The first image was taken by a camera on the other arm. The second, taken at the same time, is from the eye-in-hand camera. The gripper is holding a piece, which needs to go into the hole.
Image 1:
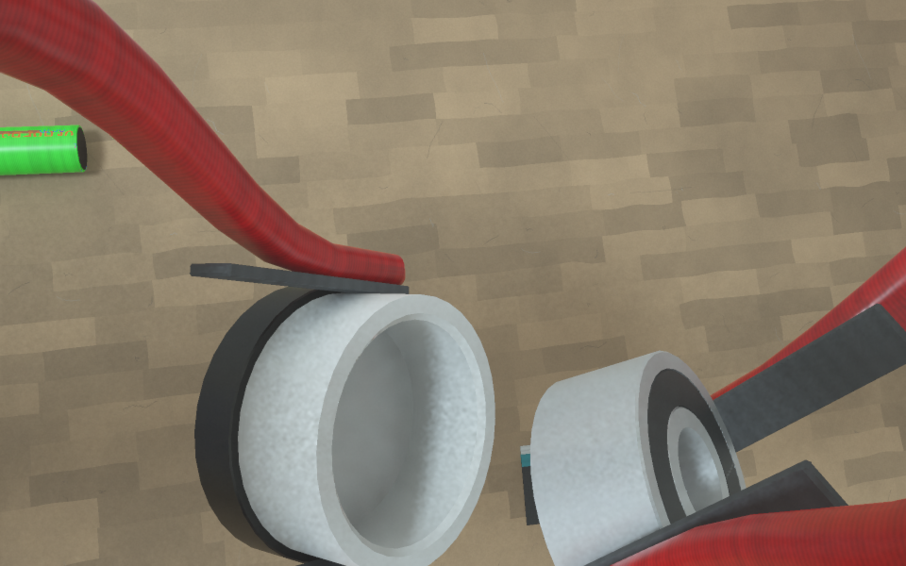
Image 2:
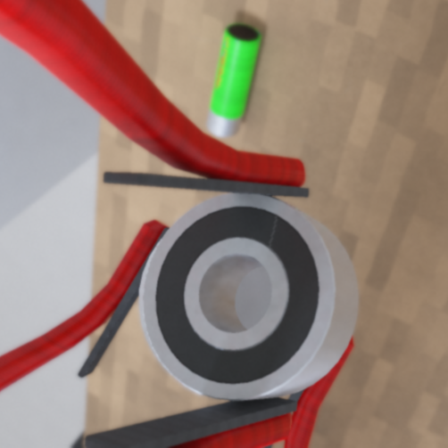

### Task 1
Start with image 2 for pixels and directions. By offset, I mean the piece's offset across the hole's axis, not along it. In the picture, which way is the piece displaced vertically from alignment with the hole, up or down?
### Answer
Up
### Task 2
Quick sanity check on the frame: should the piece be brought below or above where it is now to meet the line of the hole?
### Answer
Below
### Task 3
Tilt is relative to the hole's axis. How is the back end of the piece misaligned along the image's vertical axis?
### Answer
Tilted up
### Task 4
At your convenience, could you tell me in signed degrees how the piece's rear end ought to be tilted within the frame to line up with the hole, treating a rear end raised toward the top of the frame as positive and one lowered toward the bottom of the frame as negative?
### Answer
-11°
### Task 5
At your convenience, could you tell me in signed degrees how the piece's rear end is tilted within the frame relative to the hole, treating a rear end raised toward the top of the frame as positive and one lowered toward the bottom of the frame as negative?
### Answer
+11°
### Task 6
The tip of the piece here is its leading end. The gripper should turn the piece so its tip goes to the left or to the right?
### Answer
So the tip goes to the left.
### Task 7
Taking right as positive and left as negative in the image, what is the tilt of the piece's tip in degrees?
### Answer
16°
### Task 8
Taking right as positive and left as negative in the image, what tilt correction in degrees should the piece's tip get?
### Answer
-16°
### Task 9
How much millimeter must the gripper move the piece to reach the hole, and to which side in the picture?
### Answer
9.2 mm to the left
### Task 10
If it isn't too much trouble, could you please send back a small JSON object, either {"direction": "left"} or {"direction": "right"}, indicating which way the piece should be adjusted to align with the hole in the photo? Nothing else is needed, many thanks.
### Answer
{"direction": "left"}
